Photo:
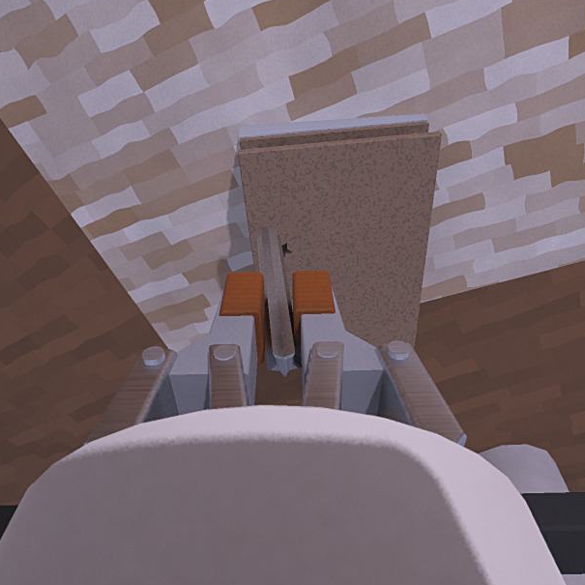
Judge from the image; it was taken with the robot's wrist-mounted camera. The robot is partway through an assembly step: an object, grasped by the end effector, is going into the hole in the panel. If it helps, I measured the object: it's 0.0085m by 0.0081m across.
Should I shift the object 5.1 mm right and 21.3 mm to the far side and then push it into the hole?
Not yet. Swing the object's tail end 3 deg left, pivoting on its tip. Roll it 3 deg counterclockwise, as seen from its tail end. Then make that move, and slide it straight in.
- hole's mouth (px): (281, 250)
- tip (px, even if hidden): (268, 233)
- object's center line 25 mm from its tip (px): (272, 270)
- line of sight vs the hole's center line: 28 deg
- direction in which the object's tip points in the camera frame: [-0.09, -0.62, 0.78]
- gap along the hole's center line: 26.9 mm
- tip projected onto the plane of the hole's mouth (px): (268, 204)
